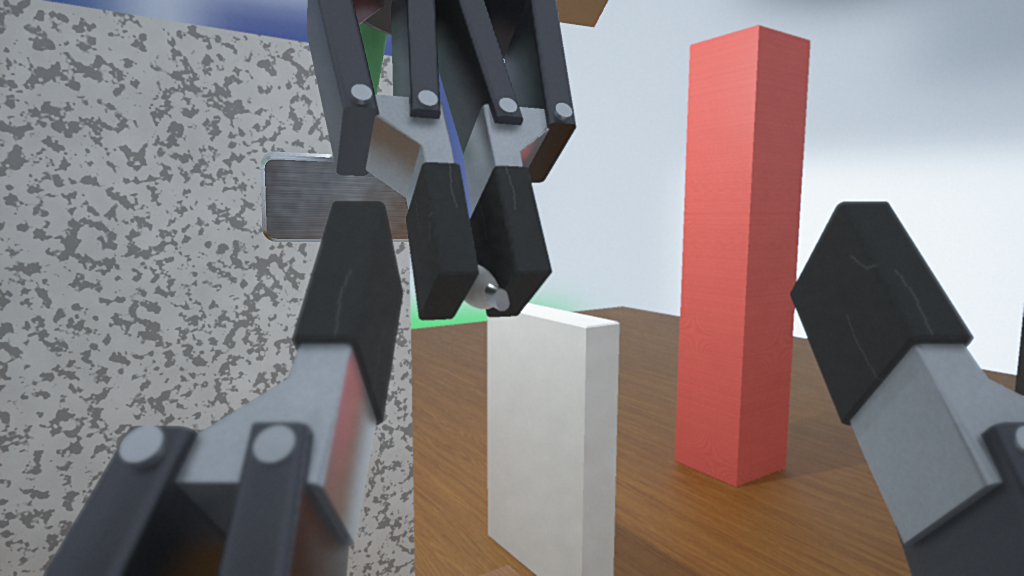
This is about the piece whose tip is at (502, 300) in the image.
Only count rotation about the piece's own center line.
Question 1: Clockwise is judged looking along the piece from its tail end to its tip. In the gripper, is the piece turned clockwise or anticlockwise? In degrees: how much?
Clockwise, 16.8°
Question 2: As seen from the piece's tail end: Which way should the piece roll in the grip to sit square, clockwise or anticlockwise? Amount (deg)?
Anticlockwise, 16.8°
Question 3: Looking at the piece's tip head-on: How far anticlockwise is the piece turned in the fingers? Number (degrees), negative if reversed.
+16.8
